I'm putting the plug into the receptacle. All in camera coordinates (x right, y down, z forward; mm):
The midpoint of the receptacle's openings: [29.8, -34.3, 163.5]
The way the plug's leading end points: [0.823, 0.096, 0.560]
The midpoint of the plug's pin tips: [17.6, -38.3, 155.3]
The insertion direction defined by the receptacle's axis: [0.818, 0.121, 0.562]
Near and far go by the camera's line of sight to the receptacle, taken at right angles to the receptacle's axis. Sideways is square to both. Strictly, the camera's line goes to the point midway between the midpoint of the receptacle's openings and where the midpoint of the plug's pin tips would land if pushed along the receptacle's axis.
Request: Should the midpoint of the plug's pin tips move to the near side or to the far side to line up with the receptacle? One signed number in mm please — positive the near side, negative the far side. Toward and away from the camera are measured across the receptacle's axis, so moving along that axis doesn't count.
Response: 1.0
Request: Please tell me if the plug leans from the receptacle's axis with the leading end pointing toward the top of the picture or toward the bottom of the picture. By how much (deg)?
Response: up, 1 degree
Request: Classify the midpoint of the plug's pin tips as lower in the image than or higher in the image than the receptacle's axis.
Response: higher
